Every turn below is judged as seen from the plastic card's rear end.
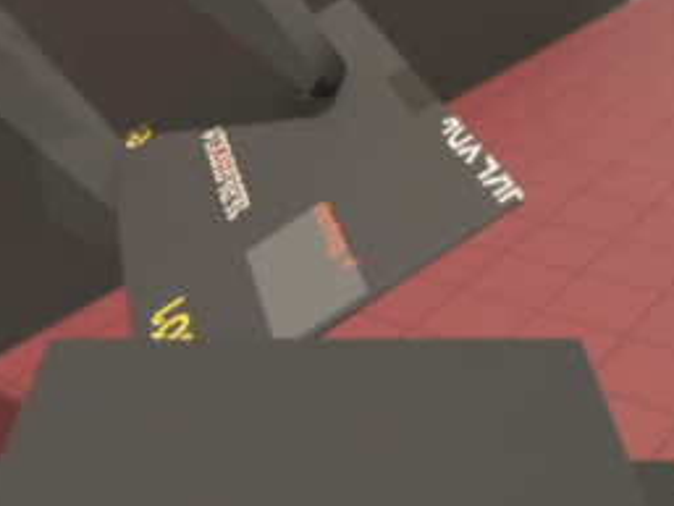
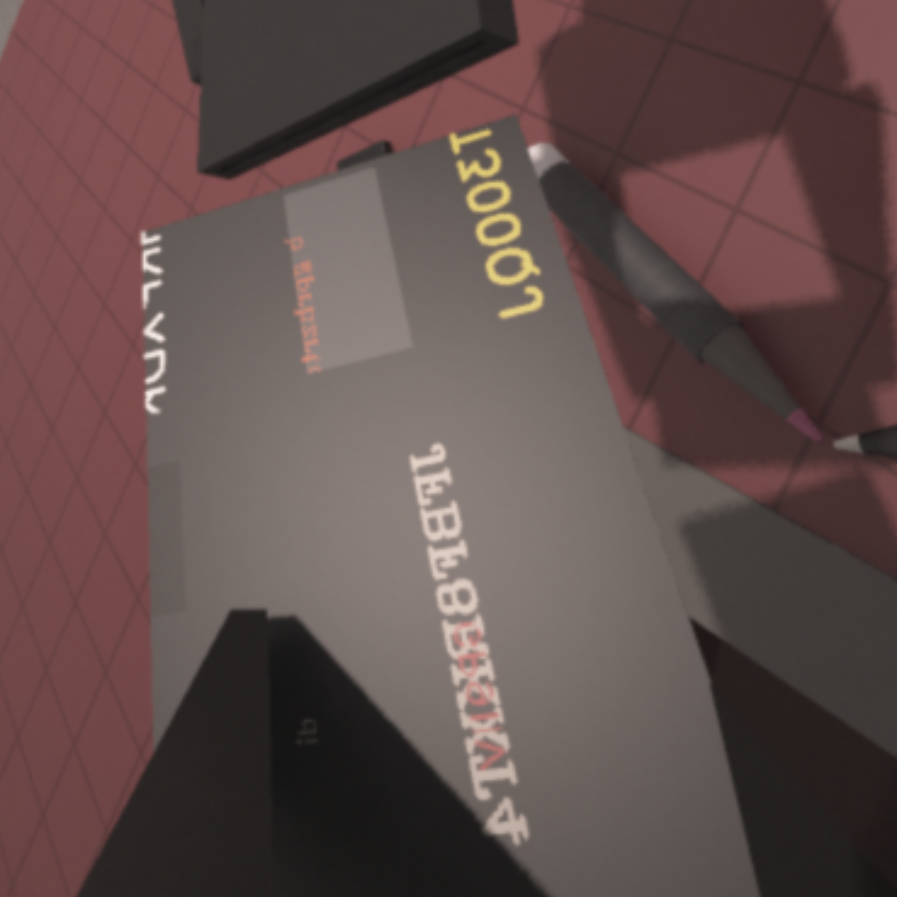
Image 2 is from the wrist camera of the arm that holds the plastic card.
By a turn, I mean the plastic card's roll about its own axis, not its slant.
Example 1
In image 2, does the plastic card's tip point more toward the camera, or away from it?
away
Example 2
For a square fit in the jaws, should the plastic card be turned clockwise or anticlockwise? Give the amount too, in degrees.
clockwise, 25°
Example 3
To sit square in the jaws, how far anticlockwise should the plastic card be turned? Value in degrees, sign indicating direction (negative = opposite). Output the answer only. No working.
-25
